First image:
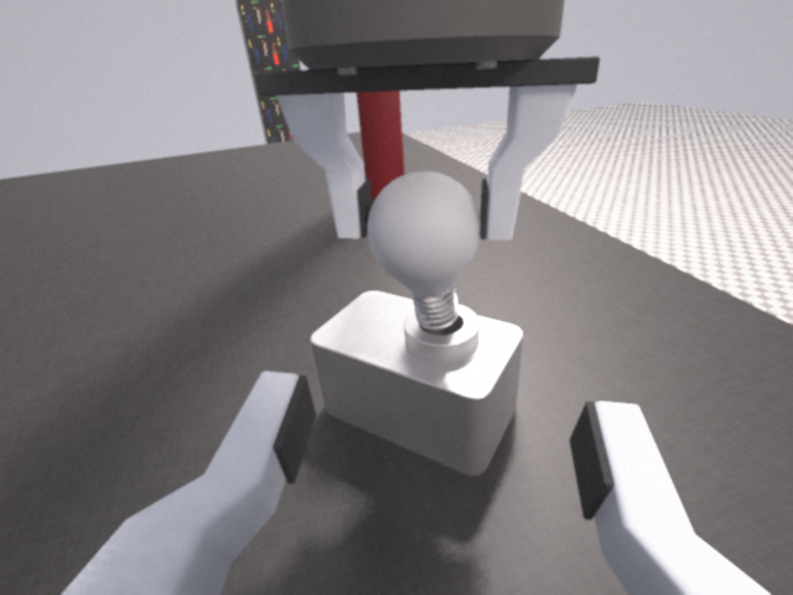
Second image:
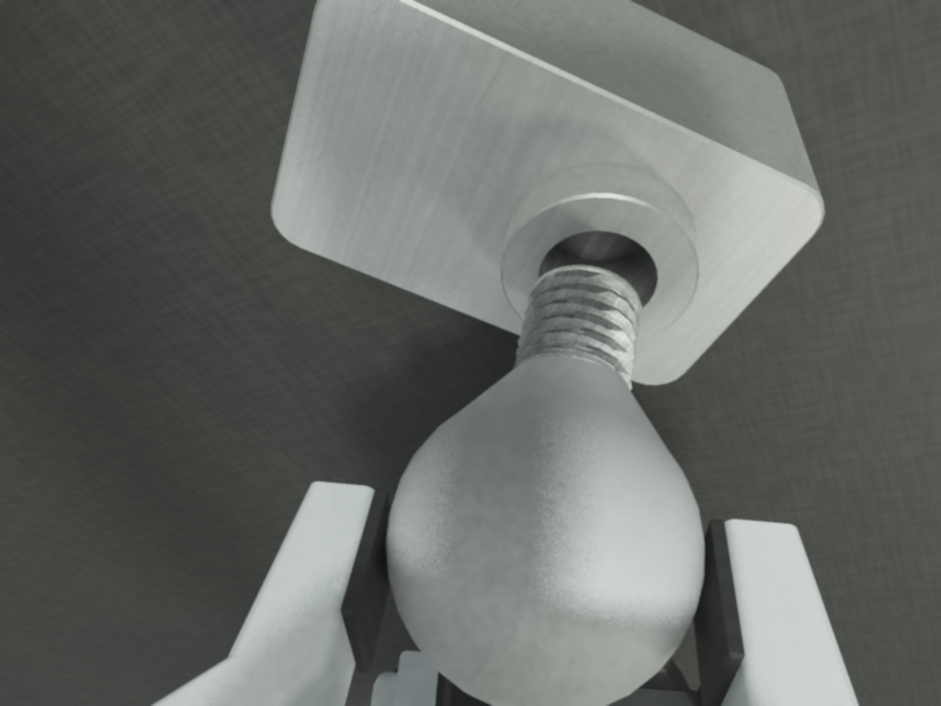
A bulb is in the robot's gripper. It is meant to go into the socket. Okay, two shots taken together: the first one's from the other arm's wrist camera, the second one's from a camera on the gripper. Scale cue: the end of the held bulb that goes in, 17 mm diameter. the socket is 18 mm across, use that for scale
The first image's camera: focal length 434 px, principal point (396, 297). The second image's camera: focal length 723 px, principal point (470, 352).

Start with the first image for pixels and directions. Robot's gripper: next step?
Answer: Tilt the bulb's tail end 5° right and 9° away from the camera, pivoting on its leading end. Shift the bulb 1.6 mm right and 1.0 mm away from the camera. Then guide it straight in.
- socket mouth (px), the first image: (441, 322)
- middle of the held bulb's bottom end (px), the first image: (436, 315)
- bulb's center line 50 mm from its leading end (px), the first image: (419, 199)
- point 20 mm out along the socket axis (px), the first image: (440, 277)
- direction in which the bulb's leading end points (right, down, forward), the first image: [0.17, 0.76, 0.63]
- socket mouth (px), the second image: (597, 279)
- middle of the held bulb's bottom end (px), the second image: (585, 300)
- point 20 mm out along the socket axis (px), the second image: (592, 373)
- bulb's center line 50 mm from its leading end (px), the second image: (525, 637)
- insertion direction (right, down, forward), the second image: [0.15, -0.69, 0.70]
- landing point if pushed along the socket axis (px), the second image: (586, 284)
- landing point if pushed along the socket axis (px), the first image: (437, 323)
